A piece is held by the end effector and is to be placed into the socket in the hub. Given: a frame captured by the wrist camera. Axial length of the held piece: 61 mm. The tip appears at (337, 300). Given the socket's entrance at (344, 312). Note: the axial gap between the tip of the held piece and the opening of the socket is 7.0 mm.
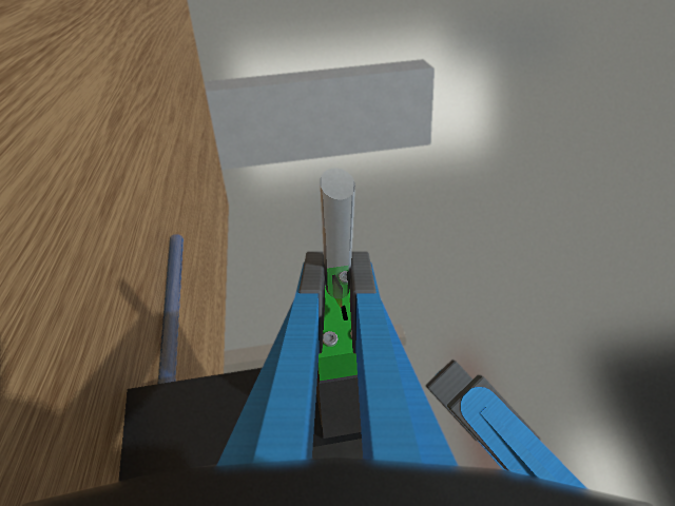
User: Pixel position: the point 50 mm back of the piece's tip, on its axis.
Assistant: (337, 213)

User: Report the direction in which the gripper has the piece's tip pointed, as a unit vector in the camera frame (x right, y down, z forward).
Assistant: [0.00, 0.48, 0.88]

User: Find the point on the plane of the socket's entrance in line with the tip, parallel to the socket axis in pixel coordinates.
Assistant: (337, 312)

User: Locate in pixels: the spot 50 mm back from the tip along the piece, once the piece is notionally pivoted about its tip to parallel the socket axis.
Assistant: (335, 183)

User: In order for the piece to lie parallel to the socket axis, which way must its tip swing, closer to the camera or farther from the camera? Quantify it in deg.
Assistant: closer, 10.2 degrees

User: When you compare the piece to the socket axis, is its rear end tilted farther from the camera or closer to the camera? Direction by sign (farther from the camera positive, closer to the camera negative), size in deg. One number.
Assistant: -10.2

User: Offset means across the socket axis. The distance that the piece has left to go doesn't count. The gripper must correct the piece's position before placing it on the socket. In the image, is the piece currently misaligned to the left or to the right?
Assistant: To the left

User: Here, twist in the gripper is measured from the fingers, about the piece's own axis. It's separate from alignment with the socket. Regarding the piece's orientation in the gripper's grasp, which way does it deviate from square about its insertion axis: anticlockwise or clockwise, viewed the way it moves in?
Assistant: Anticlockwise

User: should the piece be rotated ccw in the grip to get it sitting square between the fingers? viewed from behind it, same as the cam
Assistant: no

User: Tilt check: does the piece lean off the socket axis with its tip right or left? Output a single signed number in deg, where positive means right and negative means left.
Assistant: -0.5

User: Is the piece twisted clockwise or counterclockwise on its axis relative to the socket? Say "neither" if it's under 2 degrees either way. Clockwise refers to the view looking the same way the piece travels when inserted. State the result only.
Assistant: counterclockwise

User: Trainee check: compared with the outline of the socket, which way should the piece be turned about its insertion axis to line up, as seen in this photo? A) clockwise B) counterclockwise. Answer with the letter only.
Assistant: A
